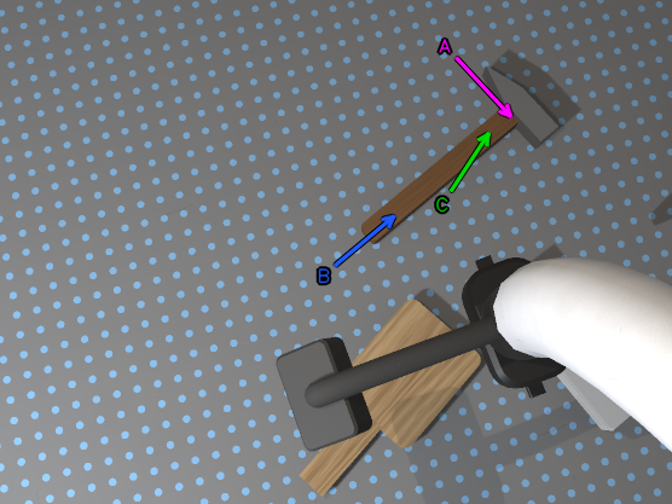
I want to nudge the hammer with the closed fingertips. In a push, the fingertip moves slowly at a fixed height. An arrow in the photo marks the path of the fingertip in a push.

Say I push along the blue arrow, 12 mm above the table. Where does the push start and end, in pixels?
From (335, 264) to (393, 216)

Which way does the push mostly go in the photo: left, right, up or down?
right

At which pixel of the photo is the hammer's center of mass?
(511, 118)

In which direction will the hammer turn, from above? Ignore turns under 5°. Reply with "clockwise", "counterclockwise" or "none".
none
